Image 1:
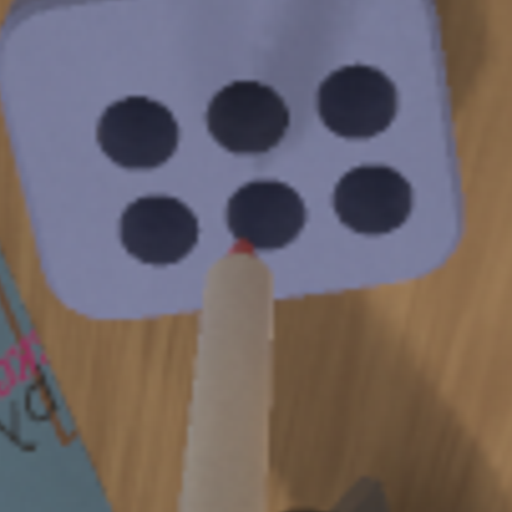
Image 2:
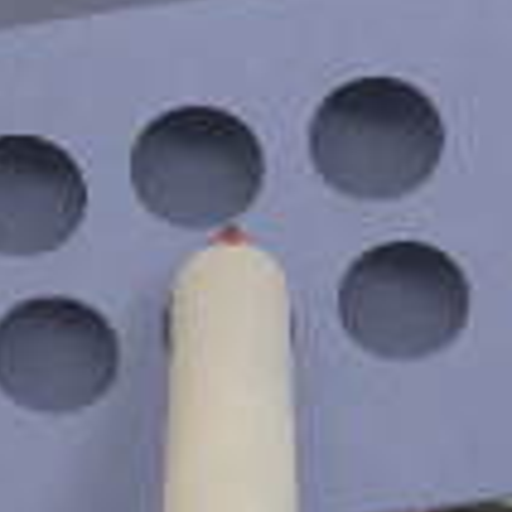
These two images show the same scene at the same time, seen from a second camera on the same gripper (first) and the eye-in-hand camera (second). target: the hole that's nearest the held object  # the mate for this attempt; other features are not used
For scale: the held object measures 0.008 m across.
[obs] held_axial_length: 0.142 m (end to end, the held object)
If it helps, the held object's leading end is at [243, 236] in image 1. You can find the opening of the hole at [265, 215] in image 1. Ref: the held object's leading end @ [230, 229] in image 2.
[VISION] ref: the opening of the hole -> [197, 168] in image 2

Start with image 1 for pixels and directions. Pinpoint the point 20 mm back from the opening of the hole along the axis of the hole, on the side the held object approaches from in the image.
[261, 301]
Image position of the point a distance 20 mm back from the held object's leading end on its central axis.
[236, 328]
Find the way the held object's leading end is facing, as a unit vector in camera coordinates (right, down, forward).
[-0.01, -0.36, 0.93]
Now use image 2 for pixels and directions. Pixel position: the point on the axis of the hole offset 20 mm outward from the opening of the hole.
[194, 285]
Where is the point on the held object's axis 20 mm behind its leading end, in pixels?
[230, 356]
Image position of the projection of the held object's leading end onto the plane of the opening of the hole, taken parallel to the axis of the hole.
[230, 184]
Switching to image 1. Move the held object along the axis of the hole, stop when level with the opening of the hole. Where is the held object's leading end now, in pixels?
[245, 205]
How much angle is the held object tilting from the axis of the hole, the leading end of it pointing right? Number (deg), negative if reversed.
0
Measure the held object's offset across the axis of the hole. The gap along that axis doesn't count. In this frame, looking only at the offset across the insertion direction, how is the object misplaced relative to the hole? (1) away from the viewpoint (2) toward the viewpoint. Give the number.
2
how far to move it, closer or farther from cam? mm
farther, 1.2 mm
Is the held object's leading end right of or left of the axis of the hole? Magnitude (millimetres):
2.6 mm left
